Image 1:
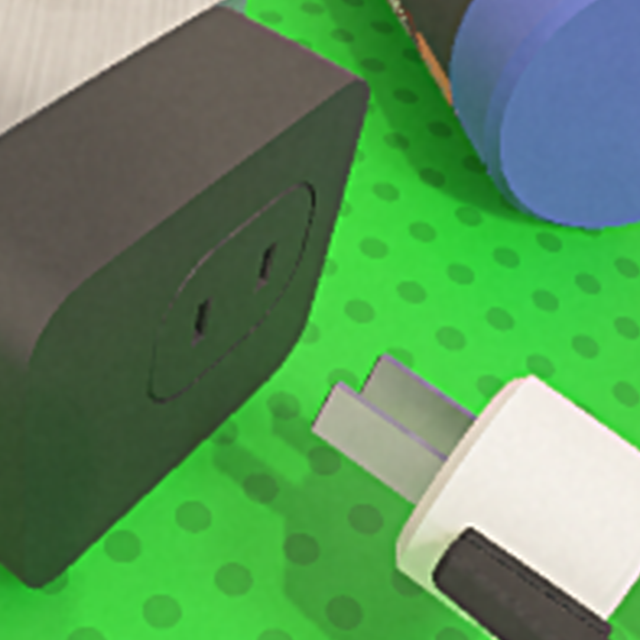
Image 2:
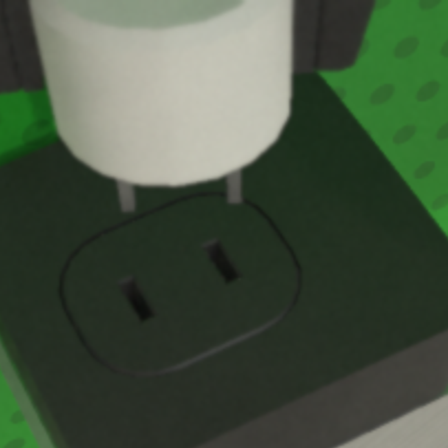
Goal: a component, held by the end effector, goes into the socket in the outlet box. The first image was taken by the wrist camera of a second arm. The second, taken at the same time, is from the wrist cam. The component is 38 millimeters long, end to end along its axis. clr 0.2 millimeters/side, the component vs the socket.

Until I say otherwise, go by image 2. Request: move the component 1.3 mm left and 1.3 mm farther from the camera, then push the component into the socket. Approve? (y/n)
No. That move goes the wrong way. Turn the component 23 degrees counterclockwise, as seen from its tail end. Move the component 1.3 mm left and 1.3 mm closer to the camera. Then slide it straight in.
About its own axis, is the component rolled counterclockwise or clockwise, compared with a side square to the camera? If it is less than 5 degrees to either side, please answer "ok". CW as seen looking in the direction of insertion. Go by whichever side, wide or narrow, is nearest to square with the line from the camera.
ok
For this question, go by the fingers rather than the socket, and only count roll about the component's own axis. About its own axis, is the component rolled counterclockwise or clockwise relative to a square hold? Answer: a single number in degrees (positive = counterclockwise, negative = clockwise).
0
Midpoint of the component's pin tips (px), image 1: (347, 388)
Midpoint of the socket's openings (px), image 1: (235, 293)
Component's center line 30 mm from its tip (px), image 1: (562, 543)
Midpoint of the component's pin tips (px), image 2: (180, 188)
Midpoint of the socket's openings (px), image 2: (179, 279)
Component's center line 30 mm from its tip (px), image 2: (163, 9)
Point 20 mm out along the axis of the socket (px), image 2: (169, 186)
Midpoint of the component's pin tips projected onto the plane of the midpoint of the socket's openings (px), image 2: (188, 270)
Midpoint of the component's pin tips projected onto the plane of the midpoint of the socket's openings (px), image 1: (225, 304)
